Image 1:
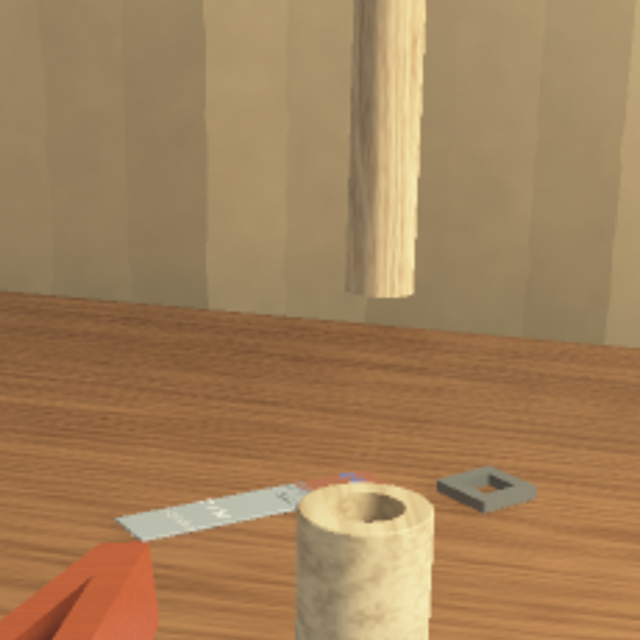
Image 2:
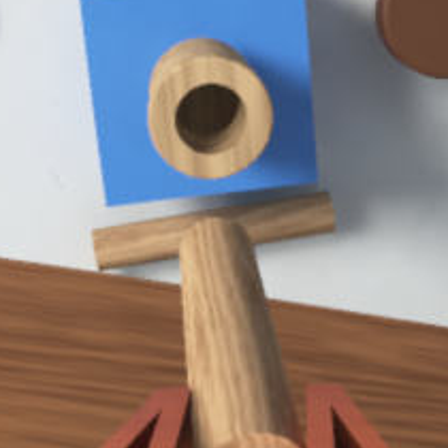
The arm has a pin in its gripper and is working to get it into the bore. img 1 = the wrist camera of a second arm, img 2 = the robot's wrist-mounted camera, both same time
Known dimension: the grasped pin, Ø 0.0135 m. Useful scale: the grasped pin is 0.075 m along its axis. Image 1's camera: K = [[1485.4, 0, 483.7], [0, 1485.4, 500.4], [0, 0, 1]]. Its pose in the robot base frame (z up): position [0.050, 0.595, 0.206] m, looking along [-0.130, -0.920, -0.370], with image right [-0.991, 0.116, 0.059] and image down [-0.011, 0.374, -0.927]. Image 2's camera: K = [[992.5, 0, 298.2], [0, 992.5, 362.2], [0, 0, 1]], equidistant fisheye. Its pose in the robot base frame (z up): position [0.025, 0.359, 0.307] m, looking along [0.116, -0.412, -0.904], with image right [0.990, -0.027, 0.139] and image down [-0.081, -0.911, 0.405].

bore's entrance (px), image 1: (366, 507)
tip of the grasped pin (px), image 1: (378, 290)
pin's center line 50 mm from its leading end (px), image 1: (388, 28)
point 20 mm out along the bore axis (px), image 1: (369, 411)
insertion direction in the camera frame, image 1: [-0.06, 0.93, 0.37]
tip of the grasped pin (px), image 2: (216, 252)
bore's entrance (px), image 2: (211, 119)
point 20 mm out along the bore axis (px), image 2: (216, 136)
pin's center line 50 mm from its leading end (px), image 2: (237, 380)
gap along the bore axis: 39.4 mm
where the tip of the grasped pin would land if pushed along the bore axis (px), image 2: (205, 198)
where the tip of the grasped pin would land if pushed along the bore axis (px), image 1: (372, 475)
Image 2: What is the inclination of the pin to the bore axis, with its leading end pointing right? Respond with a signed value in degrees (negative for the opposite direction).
+0.4
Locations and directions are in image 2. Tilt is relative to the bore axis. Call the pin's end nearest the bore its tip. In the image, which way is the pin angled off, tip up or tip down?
Tip up
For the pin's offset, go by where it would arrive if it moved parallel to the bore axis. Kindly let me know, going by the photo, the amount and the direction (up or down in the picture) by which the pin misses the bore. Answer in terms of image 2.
Down, 17.7 mm
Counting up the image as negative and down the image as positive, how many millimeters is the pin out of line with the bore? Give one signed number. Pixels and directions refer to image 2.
+17.7 mm
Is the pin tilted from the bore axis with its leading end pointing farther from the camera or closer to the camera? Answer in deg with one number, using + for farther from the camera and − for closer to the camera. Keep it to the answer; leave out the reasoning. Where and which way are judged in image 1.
-3.0
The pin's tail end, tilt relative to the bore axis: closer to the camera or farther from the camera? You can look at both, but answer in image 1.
farther
